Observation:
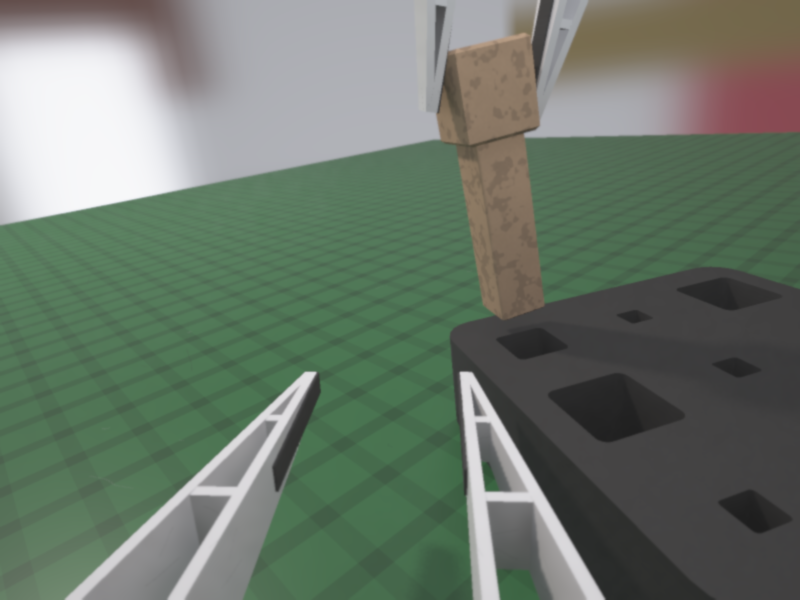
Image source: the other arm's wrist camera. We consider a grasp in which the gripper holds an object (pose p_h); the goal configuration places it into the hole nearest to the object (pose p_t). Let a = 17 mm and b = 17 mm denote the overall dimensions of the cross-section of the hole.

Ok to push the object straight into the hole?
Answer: No. Swing the object's back end 6 degrees right and 3 degrees away from the camera, pivoting on its tip. Move the object 5.2 mm right and 9.1 mm towards the camera. Then slide it straight in.
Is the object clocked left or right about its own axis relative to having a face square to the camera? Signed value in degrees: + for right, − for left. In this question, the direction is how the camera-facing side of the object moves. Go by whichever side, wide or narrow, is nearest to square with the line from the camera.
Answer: 25
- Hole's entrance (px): [531, 342]
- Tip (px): [513, 306]
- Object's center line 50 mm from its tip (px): [490, 150]
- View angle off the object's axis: 64 degrees
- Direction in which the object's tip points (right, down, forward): [0.21, 0.90, 0.39]
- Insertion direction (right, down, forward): [0.11, 0.92, 0.36]
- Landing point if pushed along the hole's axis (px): [514, 330]
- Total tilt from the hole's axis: 6 degrees
